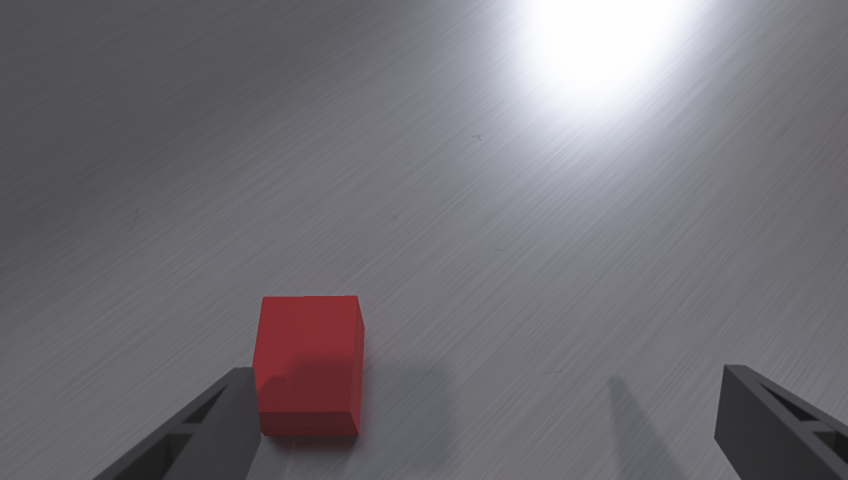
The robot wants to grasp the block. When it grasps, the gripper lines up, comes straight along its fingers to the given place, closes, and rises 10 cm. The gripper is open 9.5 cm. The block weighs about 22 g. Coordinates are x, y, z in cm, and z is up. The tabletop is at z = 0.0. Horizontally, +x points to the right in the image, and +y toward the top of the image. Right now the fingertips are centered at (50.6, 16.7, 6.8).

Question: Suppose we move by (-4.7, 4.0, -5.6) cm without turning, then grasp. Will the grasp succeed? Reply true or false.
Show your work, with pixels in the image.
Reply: Open fingertips: (172, 340) and (469, 338)
Their height above the table: 1.2 cm
Way in: clear.
The fingers overlap it by 2.8 cm from their tips.
Width at the pads: 2.9 cm
Once gripped, the pads press on it head-on.
Weight: about 22 g
Center of mass: (310, 365)
The pads can hold that.
Answer: true
